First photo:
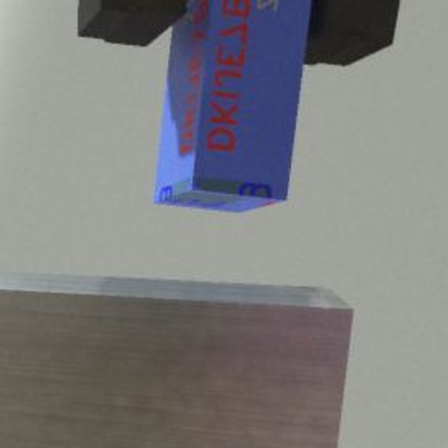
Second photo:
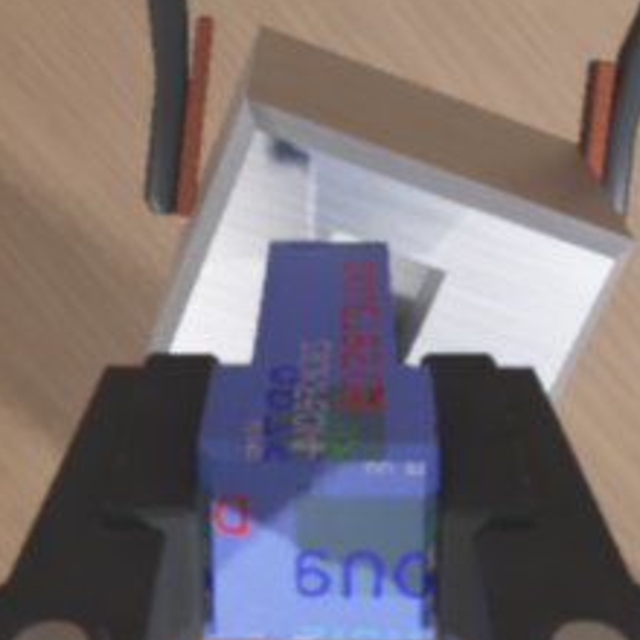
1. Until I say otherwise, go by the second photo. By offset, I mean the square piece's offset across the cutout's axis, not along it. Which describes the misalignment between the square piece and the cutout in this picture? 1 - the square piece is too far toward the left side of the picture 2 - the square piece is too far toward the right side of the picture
1

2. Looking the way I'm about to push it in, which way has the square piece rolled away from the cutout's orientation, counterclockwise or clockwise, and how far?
Counterclockwise, 21°.

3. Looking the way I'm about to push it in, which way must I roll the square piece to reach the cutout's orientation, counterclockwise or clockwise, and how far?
Clockwise, 21°.

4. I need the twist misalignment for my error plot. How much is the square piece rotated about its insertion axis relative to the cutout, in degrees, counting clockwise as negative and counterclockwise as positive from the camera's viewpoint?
21°

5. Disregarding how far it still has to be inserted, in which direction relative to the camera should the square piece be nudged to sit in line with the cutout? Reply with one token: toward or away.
away
